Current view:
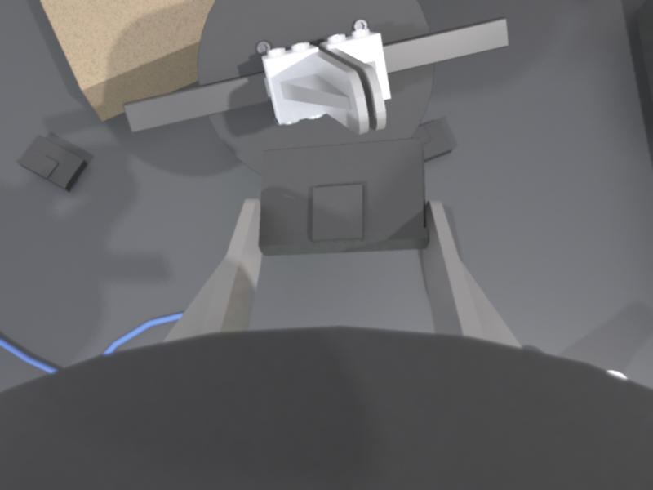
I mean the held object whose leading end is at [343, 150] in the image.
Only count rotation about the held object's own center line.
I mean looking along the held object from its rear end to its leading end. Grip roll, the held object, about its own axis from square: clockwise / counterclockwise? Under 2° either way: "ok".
Counterclockwise
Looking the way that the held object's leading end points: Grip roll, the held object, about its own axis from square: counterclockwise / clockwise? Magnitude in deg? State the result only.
Counterclockwise, 12°
